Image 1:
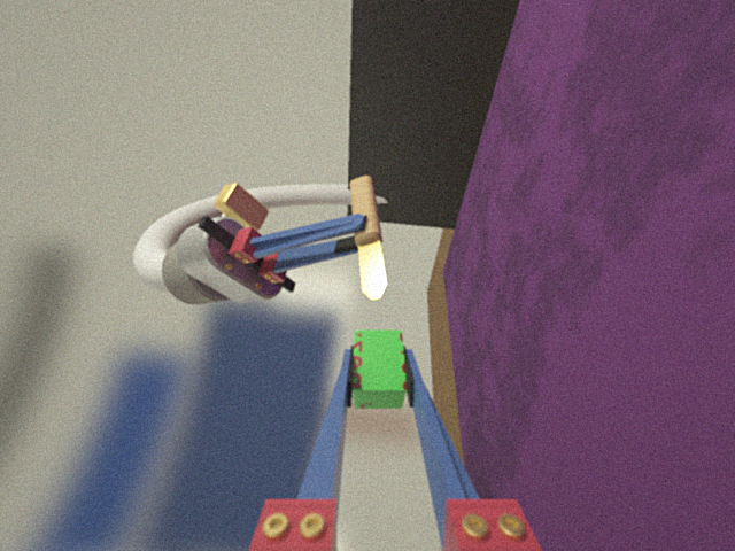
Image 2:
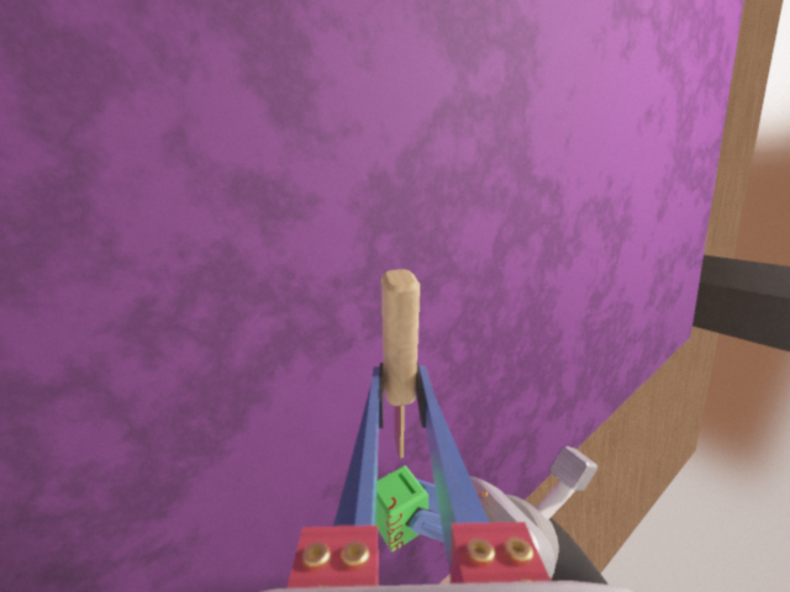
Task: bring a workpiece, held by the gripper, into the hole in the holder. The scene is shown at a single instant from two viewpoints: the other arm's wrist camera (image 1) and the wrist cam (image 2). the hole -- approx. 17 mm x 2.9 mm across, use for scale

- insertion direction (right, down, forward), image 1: [0.00, 0.78, -0.62]
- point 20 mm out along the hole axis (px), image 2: [405, 460]
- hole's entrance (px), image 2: [406, 483]
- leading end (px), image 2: [398, 455]
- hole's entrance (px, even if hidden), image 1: [377, 334]

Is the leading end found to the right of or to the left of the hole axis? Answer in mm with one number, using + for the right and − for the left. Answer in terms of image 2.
-4.0

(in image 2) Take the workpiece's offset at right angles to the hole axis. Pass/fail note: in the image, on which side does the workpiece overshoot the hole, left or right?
Left

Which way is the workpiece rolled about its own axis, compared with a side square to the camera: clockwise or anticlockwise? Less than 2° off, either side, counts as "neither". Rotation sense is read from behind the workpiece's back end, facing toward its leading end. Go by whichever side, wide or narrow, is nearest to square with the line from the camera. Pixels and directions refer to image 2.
anticlockwise

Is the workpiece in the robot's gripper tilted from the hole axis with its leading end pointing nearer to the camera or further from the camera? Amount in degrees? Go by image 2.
5° further

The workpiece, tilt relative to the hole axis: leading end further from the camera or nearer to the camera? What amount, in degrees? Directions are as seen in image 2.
5° further
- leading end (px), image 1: [376, 299]
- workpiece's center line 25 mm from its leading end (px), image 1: [372, 268]
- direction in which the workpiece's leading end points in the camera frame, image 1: [0.09, 0.78, -0.62]

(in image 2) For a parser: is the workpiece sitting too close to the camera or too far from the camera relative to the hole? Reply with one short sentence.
It is too close to the camera.

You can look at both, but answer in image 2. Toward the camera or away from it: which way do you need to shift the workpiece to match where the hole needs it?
Away

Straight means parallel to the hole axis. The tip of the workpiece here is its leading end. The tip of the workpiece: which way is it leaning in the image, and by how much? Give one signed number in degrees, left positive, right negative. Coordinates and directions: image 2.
2°
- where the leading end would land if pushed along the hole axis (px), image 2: [400, 487]
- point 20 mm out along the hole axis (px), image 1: [377, 304]
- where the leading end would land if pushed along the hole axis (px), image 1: [377, 339]

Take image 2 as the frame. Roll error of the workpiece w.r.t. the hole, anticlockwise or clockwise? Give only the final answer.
clockwise

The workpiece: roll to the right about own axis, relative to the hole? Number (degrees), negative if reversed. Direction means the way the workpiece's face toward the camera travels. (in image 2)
-19
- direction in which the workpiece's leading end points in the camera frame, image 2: [0.00, 0.87, 0.50]

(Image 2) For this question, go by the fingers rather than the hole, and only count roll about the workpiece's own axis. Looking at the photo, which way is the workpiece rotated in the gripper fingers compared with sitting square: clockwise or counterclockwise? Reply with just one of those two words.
counterclockwise

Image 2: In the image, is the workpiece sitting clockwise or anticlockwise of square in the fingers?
anticlockwise

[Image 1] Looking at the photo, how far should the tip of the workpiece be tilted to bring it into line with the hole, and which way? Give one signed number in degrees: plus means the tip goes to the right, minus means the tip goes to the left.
-5°
